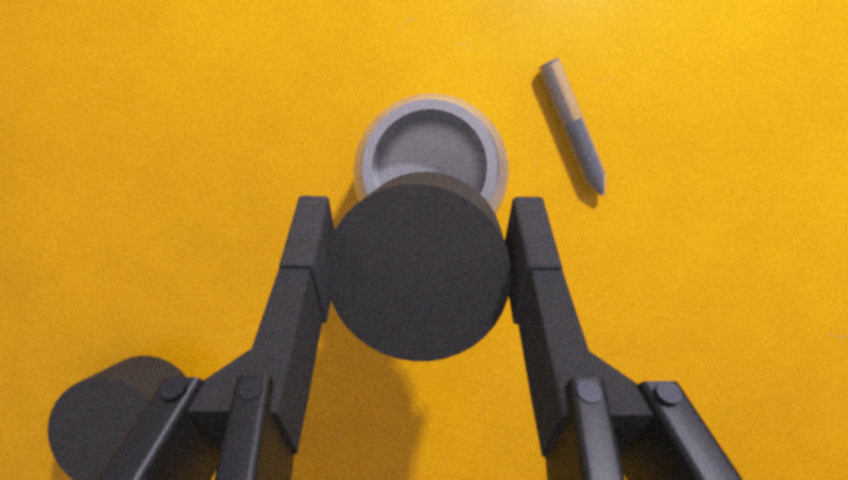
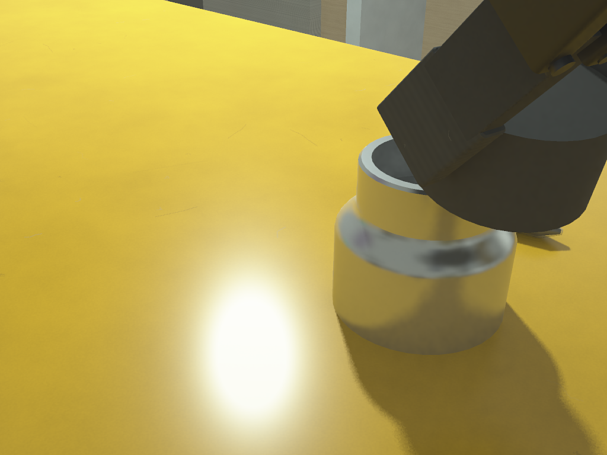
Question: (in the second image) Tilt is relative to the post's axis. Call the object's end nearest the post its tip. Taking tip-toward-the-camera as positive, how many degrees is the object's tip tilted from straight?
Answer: -9.4 degrees
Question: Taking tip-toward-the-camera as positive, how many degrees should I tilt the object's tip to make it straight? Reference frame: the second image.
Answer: 9.4 degrees
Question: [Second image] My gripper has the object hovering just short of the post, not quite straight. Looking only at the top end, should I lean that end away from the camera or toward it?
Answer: Away from the camera.
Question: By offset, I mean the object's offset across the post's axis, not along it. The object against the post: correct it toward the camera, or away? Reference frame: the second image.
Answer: away
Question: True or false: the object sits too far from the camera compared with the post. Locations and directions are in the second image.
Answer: False
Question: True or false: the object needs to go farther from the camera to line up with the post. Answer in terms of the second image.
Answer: True
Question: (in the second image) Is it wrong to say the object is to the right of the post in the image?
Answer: No
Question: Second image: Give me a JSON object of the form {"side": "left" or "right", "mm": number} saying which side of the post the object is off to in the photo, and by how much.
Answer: {"side": "right", "mm": 20.9}
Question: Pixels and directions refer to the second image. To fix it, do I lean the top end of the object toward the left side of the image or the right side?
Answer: Left side
